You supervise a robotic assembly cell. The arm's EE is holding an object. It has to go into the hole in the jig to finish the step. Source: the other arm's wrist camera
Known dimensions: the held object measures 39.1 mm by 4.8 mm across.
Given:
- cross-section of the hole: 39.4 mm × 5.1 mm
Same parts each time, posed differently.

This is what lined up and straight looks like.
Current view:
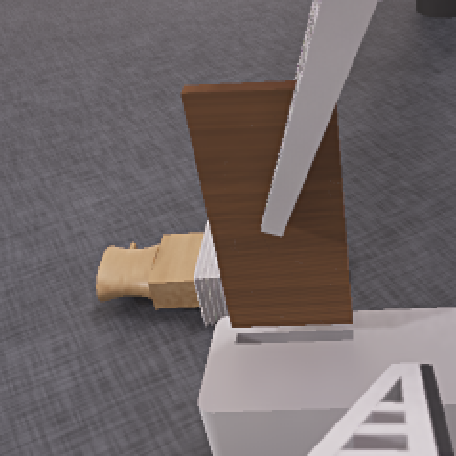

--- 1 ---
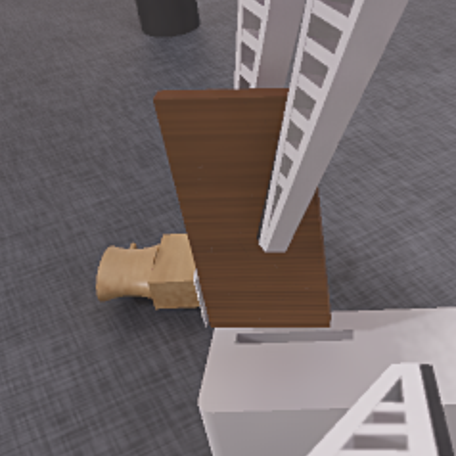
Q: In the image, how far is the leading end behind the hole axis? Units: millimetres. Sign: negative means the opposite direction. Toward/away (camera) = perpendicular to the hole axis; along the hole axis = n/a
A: 1.5
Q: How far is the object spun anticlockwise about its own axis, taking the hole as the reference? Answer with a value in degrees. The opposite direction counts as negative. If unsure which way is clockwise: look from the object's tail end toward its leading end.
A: -3
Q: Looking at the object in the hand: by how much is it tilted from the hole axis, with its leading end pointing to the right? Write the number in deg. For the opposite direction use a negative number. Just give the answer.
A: 0
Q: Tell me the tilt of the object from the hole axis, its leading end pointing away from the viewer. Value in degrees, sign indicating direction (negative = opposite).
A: 2

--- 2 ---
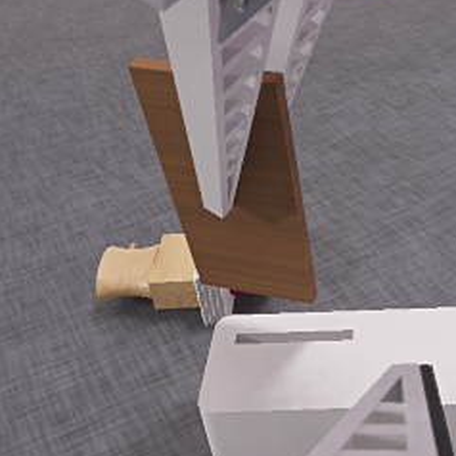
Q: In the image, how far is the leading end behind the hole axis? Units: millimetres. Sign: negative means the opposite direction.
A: 8.9
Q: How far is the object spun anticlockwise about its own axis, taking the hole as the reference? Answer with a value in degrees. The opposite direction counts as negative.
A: -17
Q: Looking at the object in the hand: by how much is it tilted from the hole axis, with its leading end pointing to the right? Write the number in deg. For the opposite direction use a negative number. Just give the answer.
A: 2
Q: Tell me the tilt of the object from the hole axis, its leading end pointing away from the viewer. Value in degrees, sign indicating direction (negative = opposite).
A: 9
